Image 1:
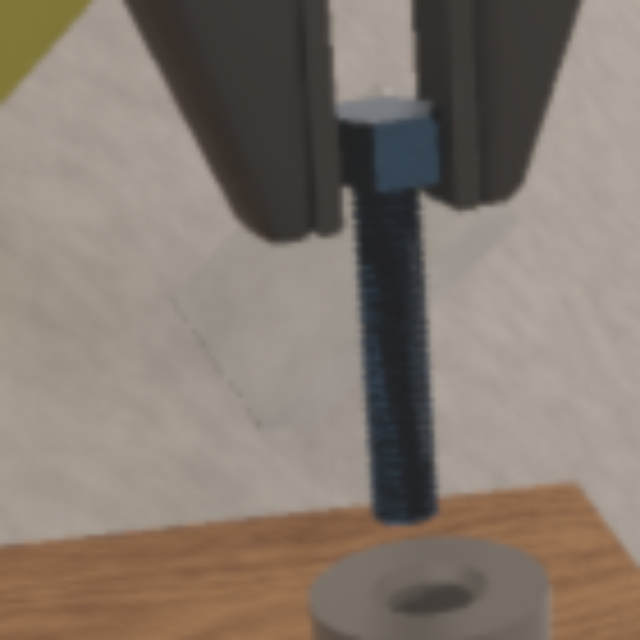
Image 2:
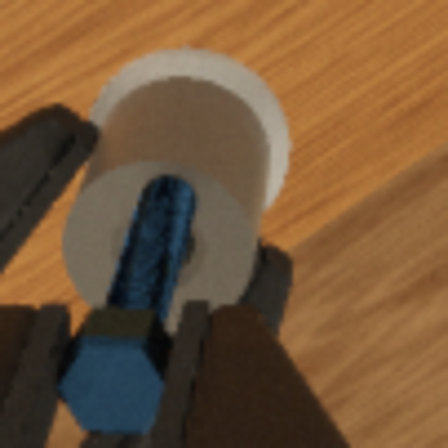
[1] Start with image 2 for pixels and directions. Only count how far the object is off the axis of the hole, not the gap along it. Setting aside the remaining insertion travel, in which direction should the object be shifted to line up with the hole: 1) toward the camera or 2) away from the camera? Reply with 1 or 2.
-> 2
